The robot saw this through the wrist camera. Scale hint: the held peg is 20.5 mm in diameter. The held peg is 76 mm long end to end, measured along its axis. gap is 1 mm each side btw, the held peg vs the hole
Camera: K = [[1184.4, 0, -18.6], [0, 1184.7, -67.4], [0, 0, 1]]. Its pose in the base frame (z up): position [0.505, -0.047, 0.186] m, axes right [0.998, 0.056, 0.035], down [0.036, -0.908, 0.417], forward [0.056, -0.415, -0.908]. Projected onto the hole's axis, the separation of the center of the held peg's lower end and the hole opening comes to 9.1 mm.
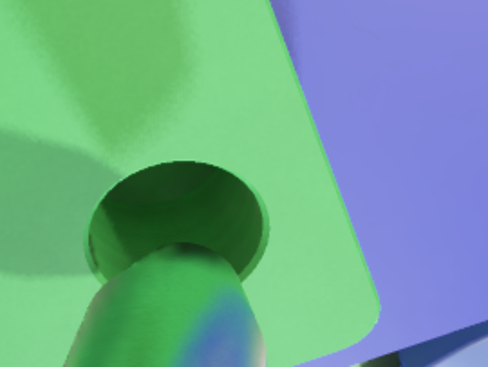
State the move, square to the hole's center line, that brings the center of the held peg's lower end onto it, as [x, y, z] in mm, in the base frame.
[0.1, 0.8, 0.0]

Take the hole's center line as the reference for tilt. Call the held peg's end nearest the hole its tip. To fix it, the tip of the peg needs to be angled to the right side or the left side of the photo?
It needs to be angled to the left side.

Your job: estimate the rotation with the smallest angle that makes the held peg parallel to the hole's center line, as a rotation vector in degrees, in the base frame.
[9, 20, 0]

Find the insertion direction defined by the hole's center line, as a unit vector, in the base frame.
[0.00, 0.00, -1.00]

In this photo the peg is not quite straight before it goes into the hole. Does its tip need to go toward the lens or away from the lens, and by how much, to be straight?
Toward the lens, 15.4°

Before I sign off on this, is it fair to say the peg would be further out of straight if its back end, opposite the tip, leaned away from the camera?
No
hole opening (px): (176, 236)
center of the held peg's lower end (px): (188, 290)
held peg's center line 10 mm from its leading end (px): (175, 336)
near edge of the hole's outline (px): (157, 167)
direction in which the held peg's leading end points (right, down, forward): [0.31, -0.24, 0.92]
